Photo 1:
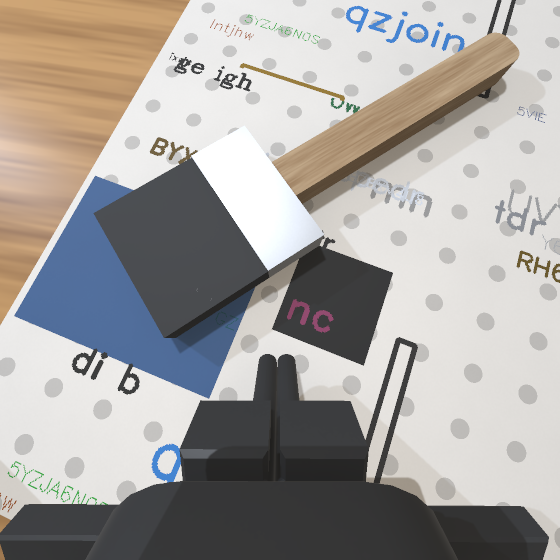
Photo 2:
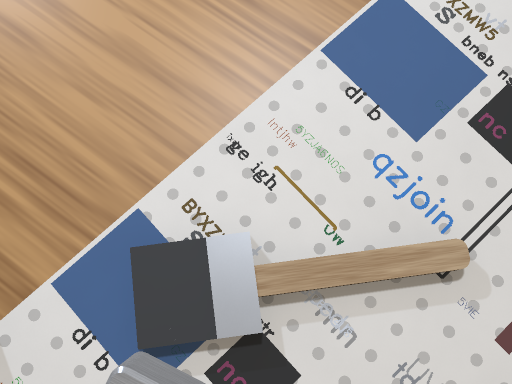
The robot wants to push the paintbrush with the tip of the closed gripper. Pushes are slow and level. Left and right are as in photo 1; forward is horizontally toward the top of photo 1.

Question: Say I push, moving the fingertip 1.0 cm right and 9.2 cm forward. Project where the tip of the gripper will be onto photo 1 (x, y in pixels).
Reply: [301, 157]

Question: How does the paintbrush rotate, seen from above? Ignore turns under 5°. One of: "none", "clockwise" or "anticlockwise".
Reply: none
